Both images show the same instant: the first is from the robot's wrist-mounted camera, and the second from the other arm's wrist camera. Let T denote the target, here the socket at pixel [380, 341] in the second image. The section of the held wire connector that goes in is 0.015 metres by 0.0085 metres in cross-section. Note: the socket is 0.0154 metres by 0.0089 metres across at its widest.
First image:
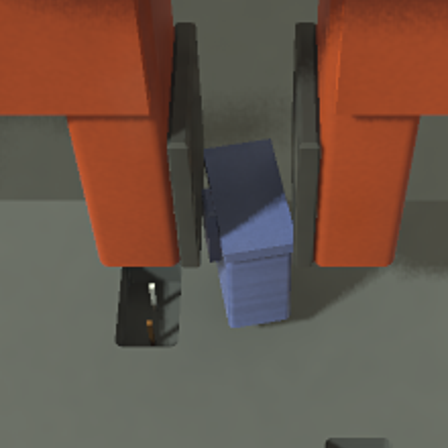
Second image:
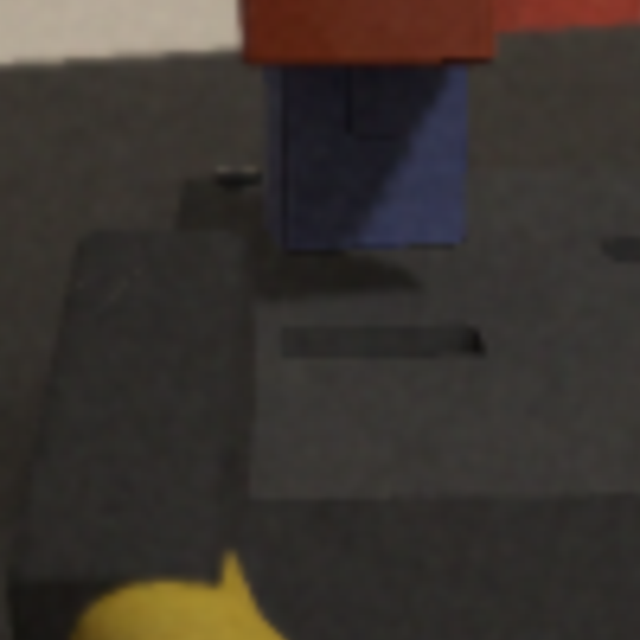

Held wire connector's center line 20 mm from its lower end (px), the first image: (248,195)
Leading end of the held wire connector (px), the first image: (250,278)
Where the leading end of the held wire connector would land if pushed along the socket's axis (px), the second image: (364,293)
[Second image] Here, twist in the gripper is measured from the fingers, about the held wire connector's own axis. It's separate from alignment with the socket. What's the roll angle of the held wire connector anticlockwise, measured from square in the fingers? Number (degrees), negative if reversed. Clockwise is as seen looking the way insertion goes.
11
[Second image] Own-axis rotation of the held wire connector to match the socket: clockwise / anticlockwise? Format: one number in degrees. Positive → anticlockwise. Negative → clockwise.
-11
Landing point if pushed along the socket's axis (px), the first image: (250,295)
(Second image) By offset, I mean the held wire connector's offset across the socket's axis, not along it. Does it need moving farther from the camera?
No.
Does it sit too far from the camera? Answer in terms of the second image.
Yes.
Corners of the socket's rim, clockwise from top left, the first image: (122,254), (182,254), (178,346), (114,346)
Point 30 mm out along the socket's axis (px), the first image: (127,173)
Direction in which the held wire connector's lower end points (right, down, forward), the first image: [0.00, 0.58, 0.82]
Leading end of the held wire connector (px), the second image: (364,238)
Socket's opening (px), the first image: (149,299)
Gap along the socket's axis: 4.6 mm
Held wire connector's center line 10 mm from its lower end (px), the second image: (364,116)
